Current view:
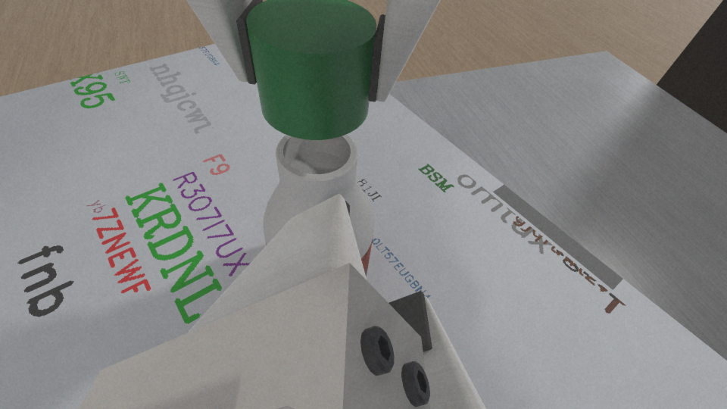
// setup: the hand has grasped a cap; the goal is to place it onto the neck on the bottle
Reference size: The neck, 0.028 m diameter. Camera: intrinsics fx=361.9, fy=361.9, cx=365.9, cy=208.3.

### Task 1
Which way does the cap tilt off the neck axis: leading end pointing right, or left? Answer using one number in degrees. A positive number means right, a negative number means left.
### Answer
0
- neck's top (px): (317, 150)
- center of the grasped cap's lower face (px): (315, 105)
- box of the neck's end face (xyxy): [277, 125, 356, 178]
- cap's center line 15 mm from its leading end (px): (314, 59)
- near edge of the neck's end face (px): (318, 178)
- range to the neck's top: 12.7 cm
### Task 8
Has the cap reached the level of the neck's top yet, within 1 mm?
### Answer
no
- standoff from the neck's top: 18 mm
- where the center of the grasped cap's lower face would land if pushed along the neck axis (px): (317, 150)
